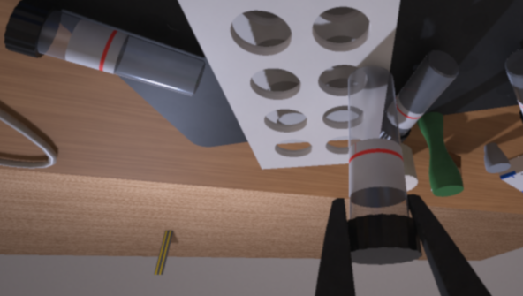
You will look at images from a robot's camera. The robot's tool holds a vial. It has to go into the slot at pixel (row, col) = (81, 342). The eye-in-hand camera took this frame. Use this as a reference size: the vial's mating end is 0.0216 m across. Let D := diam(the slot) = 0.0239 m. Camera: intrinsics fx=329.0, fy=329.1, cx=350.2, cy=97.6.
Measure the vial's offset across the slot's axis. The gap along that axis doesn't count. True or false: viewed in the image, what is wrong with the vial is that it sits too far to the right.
True

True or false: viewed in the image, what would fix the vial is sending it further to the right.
False

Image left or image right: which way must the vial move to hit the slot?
Image left

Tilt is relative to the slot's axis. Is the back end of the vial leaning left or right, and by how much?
Left, 3.3°

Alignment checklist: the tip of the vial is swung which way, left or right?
right
